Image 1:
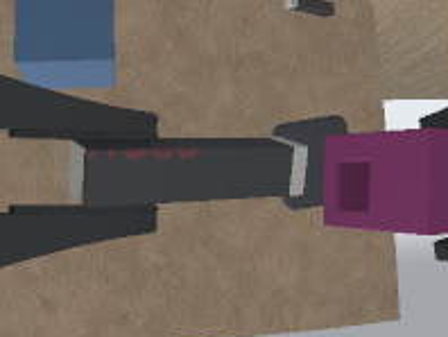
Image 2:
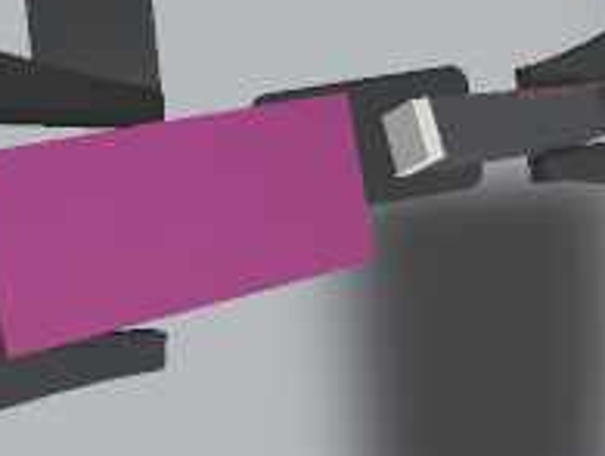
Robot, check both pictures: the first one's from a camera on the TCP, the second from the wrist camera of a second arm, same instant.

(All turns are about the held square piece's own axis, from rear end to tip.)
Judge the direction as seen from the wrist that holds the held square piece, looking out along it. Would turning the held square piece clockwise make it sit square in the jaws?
no

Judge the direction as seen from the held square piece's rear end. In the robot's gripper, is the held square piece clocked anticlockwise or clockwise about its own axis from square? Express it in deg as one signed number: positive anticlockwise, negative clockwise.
-13
